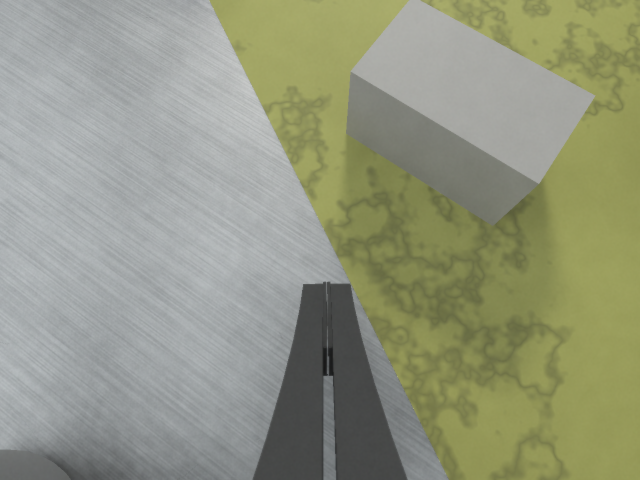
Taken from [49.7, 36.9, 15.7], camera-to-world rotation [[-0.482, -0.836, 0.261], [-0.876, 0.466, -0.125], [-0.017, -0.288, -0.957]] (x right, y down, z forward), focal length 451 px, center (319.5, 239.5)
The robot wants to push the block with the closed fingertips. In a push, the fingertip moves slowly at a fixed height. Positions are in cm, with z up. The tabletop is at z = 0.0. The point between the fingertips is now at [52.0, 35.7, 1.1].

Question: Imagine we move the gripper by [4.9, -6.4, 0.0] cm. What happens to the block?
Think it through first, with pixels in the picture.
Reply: The push goes from [326, 293] to [413, 96].
In the picture, it goes mostly up.
The center of mass is at [454, 117]. Projected to the push's height, it's at [448, 129].
The push's line passes left of the center of mass.
Pushing up, left of the center of mass, turns it clockwise.
Answer: It slides, and turns clockwise by about 40° (seen from above).

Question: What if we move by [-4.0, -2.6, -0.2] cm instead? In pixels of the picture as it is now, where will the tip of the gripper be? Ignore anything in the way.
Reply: [459, 366]
